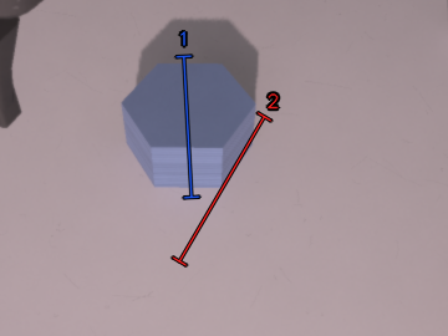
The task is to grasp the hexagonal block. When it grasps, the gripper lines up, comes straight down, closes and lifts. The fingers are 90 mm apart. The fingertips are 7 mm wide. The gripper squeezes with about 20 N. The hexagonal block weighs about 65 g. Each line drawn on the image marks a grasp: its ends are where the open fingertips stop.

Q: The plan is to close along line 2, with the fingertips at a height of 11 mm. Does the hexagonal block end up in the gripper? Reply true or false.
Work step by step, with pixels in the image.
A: Open fingertips: [179, 261] and [264, 116]
Way in: clear.
The fingers overlap it by 18 mm from their tips.
They only catch its edge, so the first finger pushes it aside.
Answer: false
